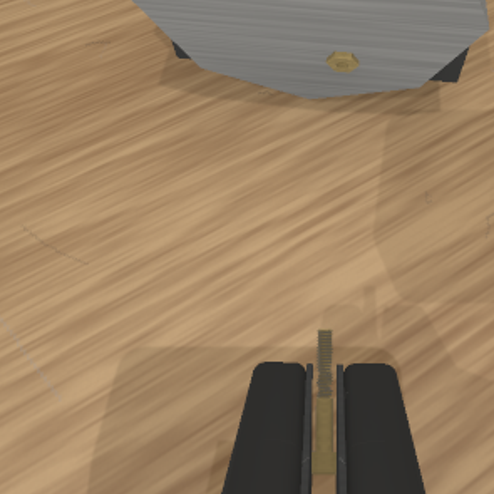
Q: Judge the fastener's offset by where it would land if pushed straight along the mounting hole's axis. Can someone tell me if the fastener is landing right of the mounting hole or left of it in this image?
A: It's landing right of it.

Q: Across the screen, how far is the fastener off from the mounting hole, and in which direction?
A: 1 mm to the right

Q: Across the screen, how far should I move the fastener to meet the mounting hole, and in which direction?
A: 1 mm to the left

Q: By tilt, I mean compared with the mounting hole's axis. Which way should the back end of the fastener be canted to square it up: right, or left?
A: It should be canted left.

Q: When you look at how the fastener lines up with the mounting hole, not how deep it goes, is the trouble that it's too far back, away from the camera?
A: No

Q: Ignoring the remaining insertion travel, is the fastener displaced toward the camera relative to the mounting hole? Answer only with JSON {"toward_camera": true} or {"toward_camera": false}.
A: {"toward_camera": true}

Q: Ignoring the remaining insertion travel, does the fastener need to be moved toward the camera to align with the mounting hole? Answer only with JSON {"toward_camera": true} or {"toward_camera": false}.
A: {"toward_camera": false}
